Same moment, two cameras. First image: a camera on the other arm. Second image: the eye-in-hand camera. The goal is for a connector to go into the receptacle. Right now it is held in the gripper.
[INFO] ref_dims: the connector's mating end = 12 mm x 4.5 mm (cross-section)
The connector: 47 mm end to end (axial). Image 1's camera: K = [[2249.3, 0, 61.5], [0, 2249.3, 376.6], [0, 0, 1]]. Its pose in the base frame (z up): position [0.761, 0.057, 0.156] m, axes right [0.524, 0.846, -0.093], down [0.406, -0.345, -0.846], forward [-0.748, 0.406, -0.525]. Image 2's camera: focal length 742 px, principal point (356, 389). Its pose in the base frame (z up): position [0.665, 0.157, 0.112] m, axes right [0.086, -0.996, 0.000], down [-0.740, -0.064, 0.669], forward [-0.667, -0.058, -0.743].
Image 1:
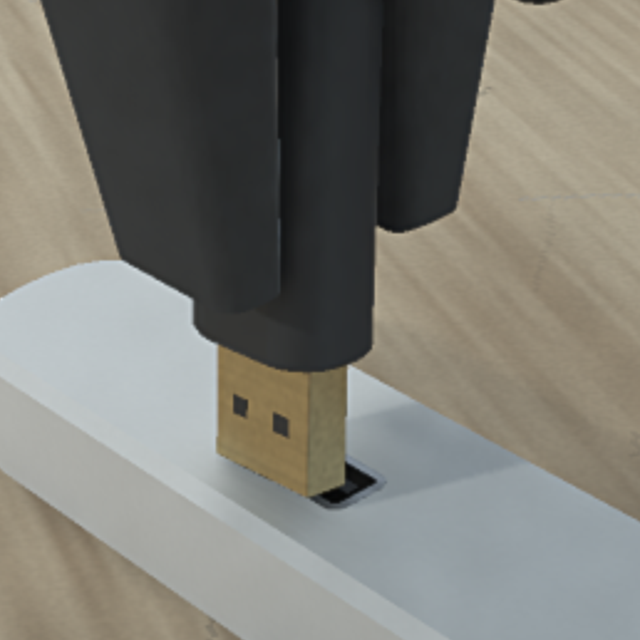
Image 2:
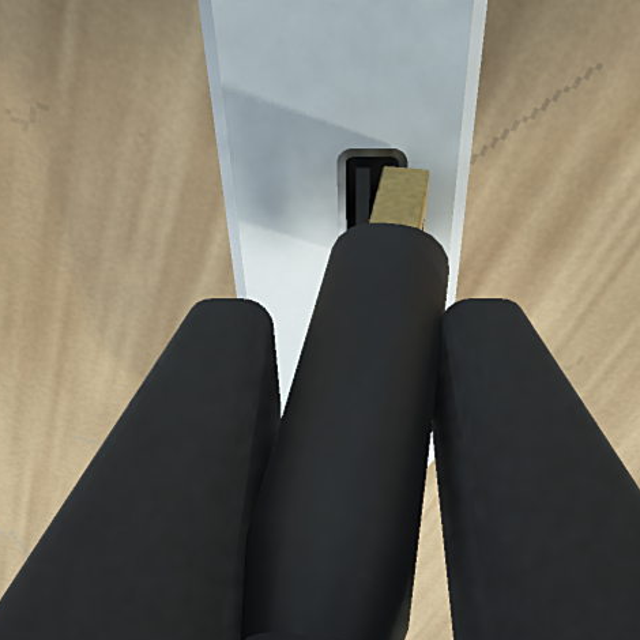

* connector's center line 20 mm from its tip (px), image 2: (376, 358)
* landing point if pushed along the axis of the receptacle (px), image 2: (403, 215)
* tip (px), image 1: (279, 470)
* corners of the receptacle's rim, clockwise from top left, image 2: (345, 156), (399, 156), (394, 268), (346, 268)
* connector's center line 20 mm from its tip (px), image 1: (282, 250)
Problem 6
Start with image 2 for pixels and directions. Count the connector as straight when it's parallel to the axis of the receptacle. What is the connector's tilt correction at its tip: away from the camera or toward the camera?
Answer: The tip needs 5° away from the camera.
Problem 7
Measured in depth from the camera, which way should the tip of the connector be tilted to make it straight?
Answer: Away from the camera
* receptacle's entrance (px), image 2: (371, 215)
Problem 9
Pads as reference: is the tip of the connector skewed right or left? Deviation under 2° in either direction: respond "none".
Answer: right
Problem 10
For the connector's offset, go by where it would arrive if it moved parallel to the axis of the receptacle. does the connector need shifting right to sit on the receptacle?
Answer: no
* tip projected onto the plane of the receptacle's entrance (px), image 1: (280, 479)
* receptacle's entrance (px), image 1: (307, 464)
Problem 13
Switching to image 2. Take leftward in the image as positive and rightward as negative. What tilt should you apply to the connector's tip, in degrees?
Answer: 9°
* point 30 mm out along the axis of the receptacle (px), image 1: (294, 155)
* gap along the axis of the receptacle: 1.0 mm
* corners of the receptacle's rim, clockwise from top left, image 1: (237, 446), (281, 424), (379, 481), (335, 506)
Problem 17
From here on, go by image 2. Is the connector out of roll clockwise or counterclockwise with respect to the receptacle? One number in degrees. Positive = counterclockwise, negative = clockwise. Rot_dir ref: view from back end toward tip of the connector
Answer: 0
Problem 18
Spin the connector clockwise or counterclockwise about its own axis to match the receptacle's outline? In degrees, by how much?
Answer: 0°
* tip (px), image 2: (404, 220)
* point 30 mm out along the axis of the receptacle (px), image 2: (377, 422)
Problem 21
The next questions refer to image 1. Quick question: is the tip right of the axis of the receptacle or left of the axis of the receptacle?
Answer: left
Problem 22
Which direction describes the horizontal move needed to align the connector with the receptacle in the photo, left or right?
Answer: Right
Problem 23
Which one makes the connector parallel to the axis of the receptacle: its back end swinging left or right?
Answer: left
